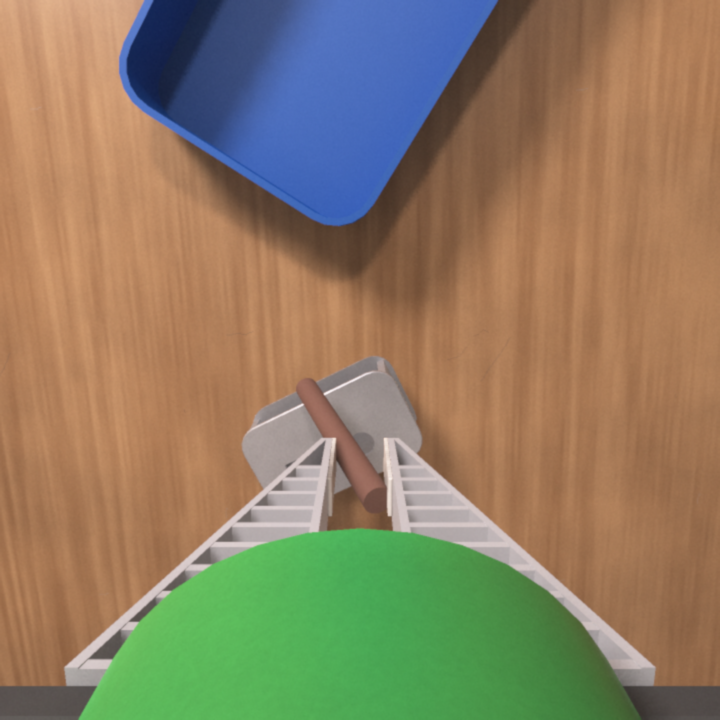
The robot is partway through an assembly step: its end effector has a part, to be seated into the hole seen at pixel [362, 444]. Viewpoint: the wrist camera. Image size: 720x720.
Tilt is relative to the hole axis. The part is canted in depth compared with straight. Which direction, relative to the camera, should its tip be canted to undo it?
Away from the camera
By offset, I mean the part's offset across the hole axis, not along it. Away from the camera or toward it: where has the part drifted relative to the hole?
Toward it
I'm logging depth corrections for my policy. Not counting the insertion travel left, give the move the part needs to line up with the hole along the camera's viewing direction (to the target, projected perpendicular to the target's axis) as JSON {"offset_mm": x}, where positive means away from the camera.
{"offset_mm": 22.5}
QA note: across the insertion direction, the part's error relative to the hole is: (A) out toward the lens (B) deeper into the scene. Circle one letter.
A
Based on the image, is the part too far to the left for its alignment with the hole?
Yes
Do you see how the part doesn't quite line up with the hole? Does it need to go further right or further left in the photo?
It needs to go further right.
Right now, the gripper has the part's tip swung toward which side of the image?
Left
